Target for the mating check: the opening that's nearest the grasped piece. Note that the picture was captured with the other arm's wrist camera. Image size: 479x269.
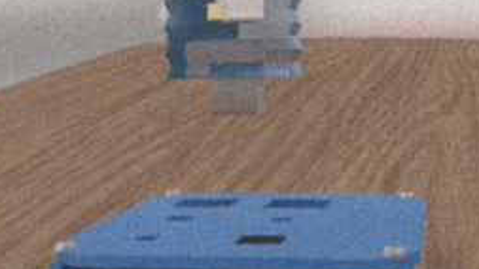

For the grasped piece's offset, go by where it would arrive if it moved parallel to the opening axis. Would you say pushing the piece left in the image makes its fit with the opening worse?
Yes

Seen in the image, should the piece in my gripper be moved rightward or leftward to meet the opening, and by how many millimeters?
Rightward, 4.3 mm
